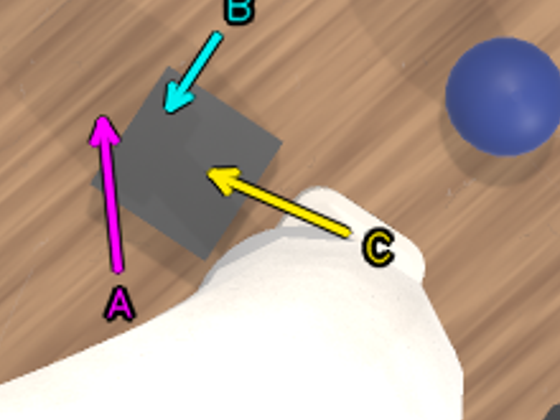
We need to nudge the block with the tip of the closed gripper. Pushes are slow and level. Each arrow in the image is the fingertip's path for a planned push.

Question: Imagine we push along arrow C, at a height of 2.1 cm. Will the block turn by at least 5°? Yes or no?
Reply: No
